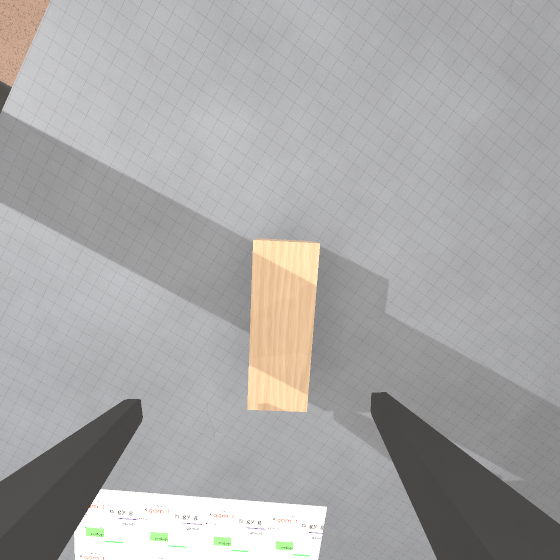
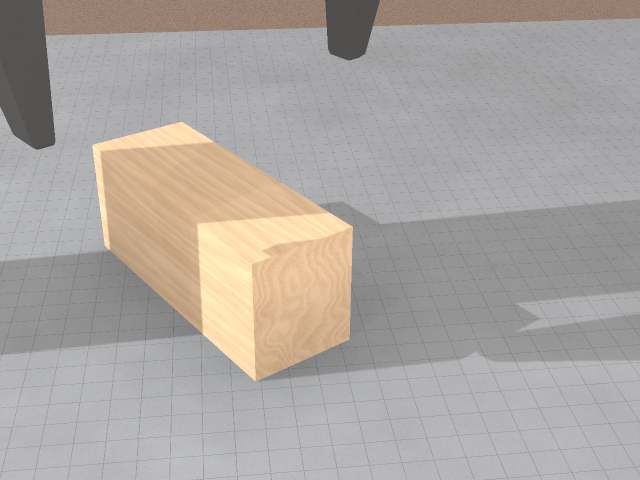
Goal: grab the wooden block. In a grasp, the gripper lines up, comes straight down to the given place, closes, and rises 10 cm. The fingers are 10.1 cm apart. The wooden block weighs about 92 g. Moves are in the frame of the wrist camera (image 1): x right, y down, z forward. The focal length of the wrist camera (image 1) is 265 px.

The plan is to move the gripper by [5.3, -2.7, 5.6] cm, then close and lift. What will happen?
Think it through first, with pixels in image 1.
Open fingertips: [268, 324] and [422, 320]
Their height above the table: 2.1 cm
Way in: a finger hits the wooden block at [268, 343].
Answer: A finger hits the wooden block on the way in.
